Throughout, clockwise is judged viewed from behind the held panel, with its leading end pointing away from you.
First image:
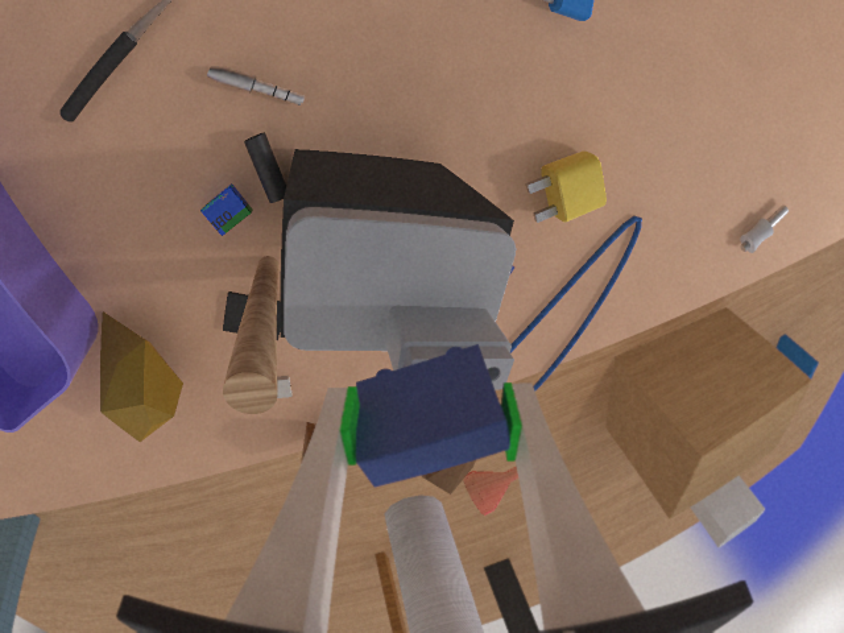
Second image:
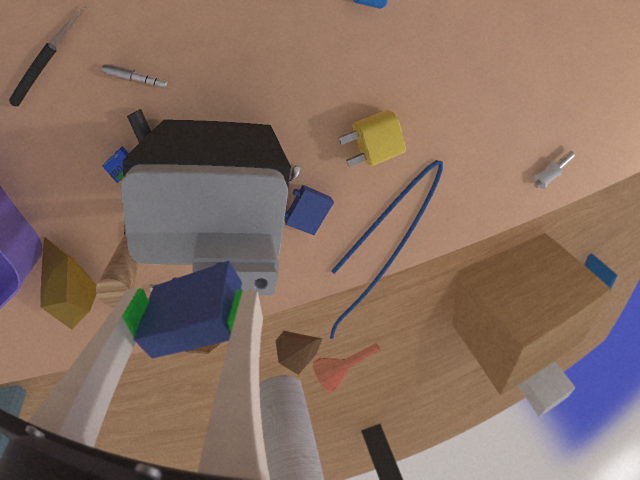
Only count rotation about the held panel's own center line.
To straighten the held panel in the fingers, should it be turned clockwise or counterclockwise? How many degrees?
15° clockwise
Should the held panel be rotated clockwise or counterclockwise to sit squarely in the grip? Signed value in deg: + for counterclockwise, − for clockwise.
-15
